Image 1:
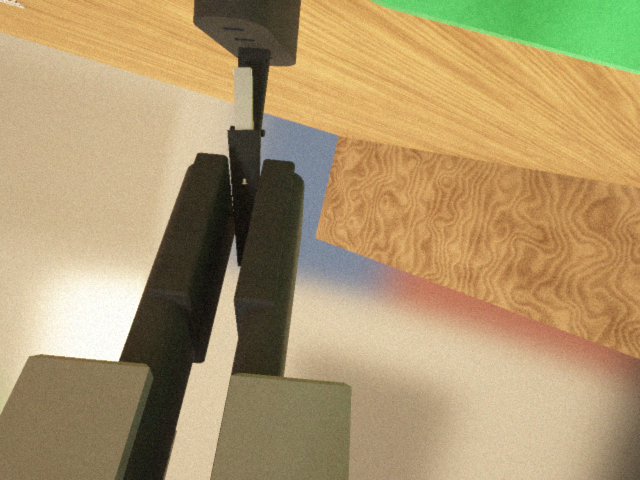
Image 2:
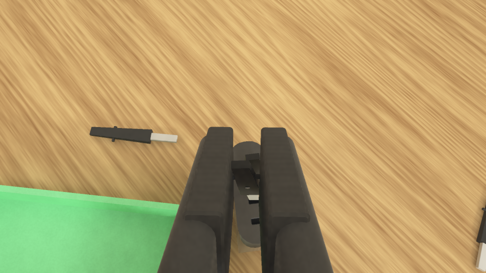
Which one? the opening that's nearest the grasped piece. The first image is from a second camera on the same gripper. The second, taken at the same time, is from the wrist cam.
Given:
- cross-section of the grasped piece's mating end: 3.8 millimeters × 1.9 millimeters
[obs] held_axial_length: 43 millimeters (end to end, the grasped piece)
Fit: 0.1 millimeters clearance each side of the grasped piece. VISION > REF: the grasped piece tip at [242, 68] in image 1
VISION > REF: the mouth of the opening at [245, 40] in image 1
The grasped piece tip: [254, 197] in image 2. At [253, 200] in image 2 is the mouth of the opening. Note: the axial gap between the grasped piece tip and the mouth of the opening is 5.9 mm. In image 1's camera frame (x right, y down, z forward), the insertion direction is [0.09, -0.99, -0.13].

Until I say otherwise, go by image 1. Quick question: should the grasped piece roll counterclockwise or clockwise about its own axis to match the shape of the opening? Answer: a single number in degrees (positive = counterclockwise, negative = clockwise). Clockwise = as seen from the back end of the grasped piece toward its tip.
8
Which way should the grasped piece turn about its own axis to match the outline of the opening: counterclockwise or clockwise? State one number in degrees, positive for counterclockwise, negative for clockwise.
8
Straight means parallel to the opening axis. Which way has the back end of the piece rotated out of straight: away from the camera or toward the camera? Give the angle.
Toward the camera, 2°
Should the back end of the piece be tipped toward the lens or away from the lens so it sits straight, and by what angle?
Away from the lens, 2°
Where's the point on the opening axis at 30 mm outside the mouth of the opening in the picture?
[235, 179]
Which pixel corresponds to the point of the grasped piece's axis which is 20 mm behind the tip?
[245, 161]
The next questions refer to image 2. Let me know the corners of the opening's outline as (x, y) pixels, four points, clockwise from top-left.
[248, 198], [258, 197], [259, 202], [248, 204]
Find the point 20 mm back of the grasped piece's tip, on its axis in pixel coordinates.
[249, 185]
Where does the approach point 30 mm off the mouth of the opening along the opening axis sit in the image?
[256, 181]
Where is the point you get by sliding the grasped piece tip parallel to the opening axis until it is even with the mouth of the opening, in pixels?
[253, 200]
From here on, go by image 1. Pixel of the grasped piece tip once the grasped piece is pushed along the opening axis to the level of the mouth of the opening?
[244, 40]
